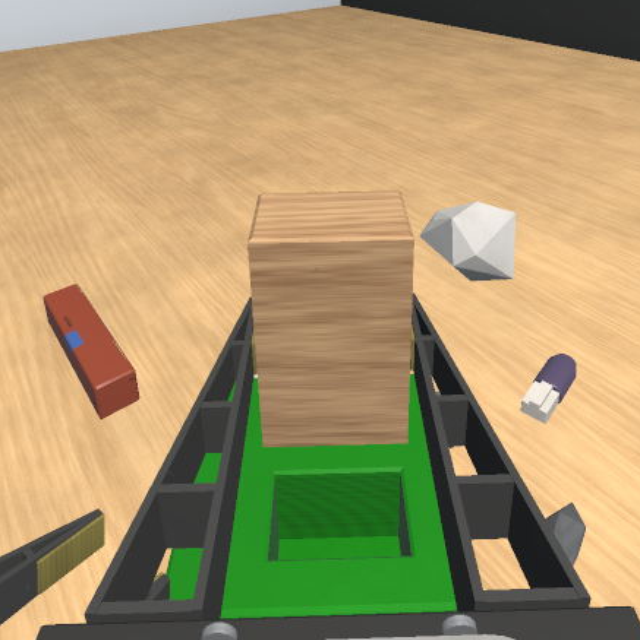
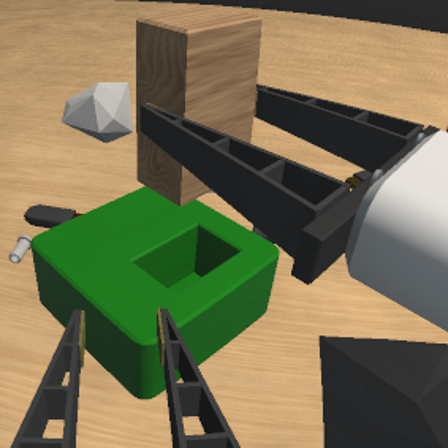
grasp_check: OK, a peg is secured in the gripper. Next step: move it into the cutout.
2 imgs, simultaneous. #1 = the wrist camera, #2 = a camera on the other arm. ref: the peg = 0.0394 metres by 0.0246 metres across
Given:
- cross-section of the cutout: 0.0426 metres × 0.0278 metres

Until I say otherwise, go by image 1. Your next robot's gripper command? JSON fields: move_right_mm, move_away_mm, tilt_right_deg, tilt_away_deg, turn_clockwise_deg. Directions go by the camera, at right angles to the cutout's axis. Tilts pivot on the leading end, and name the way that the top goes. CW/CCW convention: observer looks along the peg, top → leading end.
{"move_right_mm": 0.6, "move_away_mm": 0.5, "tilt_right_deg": 0, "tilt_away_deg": 0, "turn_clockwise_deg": 0}

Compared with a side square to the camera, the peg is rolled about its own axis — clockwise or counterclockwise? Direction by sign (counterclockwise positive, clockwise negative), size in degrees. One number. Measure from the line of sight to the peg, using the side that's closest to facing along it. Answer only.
0
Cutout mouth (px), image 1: [338, 510]
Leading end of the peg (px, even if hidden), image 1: [334, 412]
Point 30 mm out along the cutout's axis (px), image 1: [337, 439]
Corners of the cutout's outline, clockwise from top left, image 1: [274, 473], [400, 469], [411, 553], [267, 558]
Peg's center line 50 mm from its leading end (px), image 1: [331, 266]
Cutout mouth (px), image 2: [187, 255]
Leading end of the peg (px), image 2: [193, 178]
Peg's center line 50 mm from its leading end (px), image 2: [199, 59]
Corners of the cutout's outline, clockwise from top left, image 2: [132, 260], [198, 223], [241, 249], [175, 292]
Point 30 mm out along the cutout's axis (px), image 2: [191, 199]
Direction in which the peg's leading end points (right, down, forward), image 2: [0.02, 0.87, 0.49]
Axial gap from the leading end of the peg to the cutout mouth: 40.9 mm
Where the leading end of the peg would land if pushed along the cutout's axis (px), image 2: [187, 256]
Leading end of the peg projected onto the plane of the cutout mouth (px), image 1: [336, 512]
